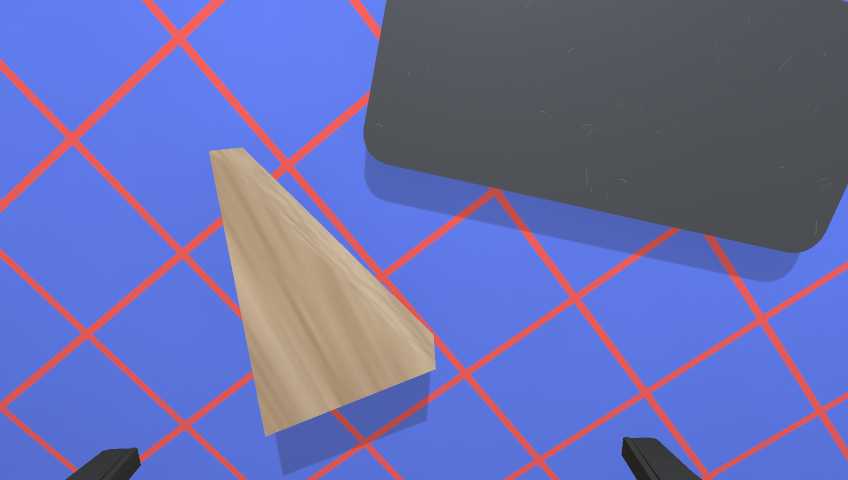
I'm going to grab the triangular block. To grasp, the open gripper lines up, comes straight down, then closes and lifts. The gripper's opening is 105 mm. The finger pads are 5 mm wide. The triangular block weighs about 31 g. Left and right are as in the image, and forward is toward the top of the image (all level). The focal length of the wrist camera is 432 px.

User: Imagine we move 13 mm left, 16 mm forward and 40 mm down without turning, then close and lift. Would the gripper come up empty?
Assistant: No.

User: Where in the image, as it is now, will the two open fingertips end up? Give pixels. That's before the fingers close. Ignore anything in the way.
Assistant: [173, 312] and [524, 305]

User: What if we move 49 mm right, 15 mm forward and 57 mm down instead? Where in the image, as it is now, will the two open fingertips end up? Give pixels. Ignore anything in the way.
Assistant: [385, 294] and [696, 288]

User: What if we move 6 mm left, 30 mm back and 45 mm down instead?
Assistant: [220, 433] and [534, 426]

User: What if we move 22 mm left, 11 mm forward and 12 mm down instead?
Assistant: [70, 378] and [511, 368]

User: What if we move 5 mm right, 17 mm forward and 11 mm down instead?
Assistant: [180, 360] and [629, 350]

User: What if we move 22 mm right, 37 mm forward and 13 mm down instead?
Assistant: [246, 276] and [710, 267]
